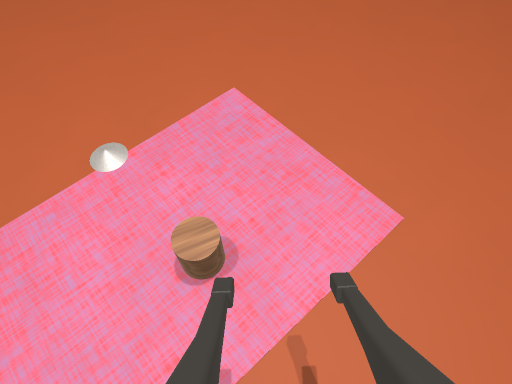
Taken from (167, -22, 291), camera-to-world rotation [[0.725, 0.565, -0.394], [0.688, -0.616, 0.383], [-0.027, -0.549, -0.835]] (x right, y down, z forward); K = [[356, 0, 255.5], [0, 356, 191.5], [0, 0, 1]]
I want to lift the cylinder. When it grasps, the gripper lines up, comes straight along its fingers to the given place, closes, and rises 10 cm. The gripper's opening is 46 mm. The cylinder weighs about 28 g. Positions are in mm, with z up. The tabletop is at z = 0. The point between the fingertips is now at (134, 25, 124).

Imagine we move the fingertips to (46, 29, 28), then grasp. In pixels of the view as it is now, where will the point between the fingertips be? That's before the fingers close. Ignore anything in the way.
(199, 246)

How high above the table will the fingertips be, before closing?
28 mm

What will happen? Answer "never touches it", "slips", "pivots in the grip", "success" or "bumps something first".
success
